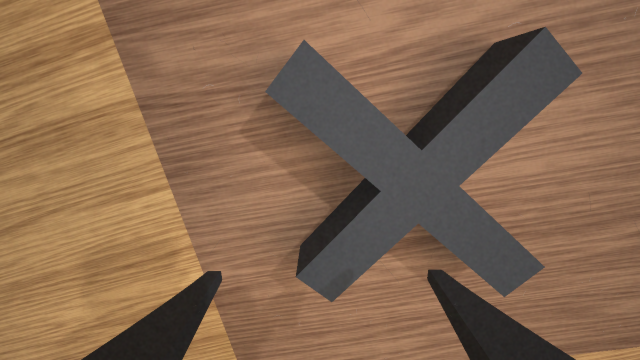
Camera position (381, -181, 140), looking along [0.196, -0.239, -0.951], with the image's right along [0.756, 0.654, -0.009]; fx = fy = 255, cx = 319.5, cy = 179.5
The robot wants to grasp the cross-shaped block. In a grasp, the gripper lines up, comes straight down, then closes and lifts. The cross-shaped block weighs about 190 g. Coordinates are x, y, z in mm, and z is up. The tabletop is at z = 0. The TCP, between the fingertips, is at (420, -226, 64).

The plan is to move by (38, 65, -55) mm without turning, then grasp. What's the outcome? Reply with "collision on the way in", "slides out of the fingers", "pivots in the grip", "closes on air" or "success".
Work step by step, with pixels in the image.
Open fingertips: (390, 167) and (529, 166)
Their height above the table: 10 mm
Way in: a finger hits the cross-shaped block at (400, 183).
Answer: collision on the way in
